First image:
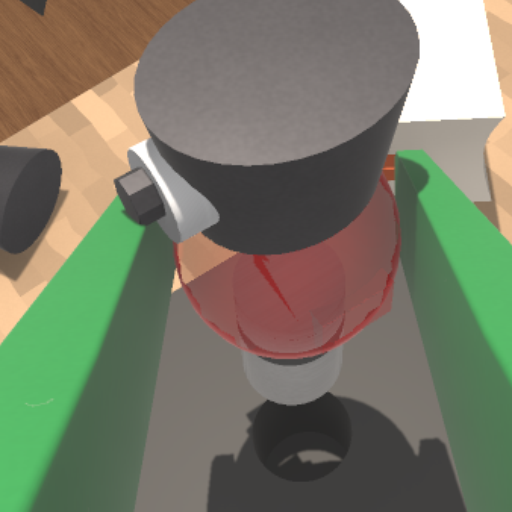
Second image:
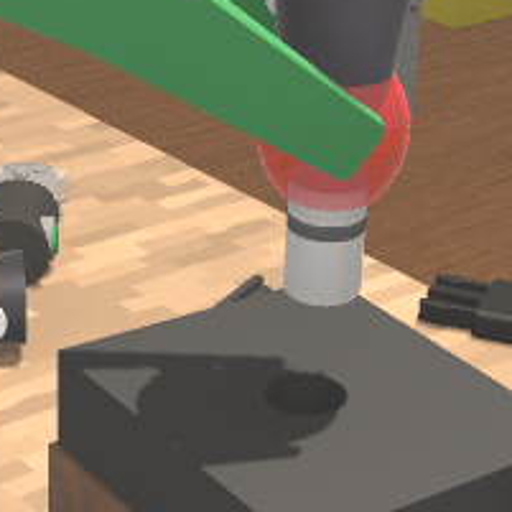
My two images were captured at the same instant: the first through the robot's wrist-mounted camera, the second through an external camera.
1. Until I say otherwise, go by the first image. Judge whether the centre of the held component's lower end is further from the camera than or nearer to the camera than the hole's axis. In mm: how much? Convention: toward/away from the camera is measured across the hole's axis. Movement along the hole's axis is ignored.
further, 2.3 mm

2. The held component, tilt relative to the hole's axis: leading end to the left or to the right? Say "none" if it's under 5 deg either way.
none

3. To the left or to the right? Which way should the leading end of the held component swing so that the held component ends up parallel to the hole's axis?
right
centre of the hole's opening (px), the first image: (301, 431)
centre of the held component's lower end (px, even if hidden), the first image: (292, 359)
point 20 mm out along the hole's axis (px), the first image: (295, 388)
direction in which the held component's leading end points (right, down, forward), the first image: [0.01, 0.63, 0.78]
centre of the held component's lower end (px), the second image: (321, 288)
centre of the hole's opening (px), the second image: (305, 394)
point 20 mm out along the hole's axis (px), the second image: (309, 315)
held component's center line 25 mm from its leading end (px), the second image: (328, 186)
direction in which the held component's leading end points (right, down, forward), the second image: [-0.08, 0.89, 0.44]
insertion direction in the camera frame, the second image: [-0.07, 0.91, 0.41]
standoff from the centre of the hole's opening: 26.9 mm
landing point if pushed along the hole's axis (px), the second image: (315, 394)
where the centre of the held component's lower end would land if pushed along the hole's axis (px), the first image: (301, 420)
